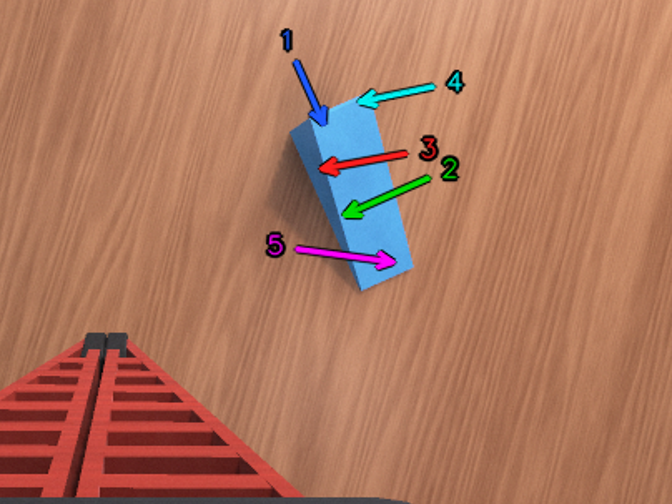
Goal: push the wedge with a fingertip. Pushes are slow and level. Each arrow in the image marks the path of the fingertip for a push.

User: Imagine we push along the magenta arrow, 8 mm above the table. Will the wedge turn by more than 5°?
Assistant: Yes.
